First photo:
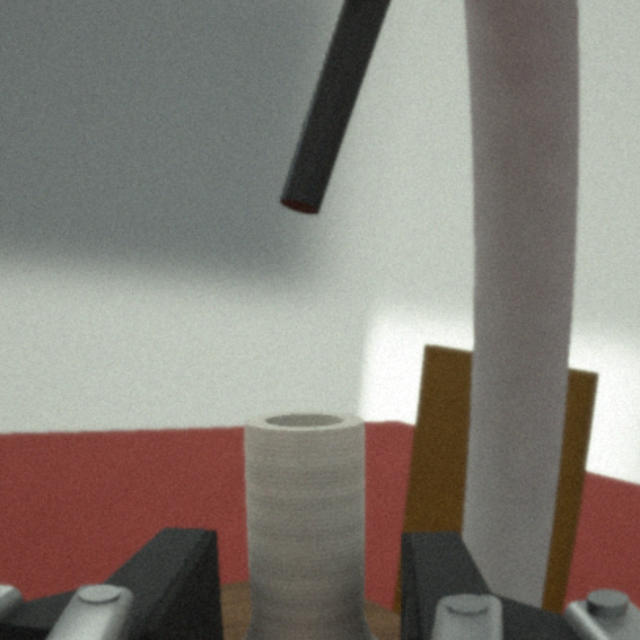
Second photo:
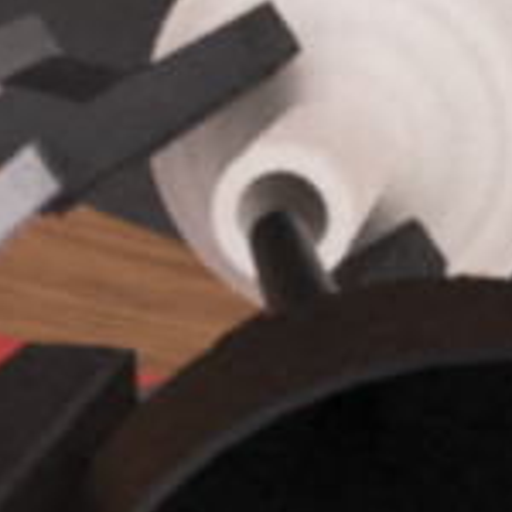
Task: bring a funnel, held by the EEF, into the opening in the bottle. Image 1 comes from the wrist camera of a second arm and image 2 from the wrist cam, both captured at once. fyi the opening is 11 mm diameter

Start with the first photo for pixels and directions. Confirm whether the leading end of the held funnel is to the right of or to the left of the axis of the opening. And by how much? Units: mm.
0.5 mm left

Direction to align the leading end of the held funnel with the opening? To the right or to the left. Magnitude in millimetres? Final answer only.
0.5 mm right

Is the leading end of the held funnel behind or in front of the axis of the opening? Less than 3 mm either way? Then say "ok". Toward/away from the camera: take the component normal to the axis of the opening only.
behind

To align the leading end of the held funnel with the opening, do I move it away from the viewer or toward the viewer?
toward

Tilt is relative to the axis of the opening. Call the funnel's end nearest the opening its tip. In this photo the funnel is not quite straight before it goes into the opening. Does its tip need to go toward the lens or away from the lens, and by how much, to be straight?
Away from the lens, 11°

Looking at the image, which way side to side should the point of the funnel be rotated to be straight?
Right

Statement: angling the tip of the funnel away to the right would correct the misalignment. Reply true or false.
true
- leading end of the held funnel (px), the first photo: x=299, y=206
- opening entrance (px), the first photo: x=304, y=420
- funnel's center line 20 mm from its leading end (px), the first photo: x=337, y=87
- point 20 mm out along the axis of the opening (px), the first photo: x=303, y=273
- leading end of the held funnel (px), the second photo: x=278, y=239
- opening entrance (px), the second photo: x=282, y=216
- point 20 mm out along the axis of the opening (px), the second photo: x=245, y=263
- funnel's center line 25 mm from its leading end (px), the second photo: x=317, y=344
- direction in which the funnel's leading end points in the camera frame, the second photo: [-0.30, -0.22, 0.93]
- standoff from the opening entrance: 29.8 mm
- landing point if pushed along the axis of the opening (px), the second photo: x=329, y=171
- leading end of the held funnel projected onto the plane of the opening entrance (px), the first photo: x=300, y=411

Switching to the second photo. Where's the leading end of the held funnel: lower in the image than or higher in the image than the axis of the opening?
higher

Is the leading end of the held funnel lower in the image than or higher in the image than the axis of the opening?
higher
